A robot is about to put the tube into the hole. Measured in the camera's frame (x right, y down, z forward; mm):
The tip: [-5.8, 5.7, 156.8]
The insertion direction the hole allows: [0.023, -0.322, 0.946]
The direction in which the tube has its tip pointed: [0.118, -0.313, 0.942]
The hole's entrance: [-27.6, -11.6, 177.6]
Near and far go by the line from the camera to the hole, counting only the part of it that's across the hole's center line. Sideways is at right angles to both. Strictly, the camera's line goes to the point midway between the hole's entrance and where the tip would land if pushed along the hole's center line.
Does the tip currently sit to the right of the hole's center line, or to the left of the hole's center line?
Right

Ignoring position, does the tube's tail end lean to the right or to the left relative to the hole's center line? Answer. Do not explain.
Left

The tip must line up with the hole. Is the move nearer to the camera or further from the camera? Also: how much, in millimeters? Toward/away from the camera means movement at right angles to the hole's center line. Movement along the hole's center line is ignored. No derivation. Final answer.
1 mm nearer
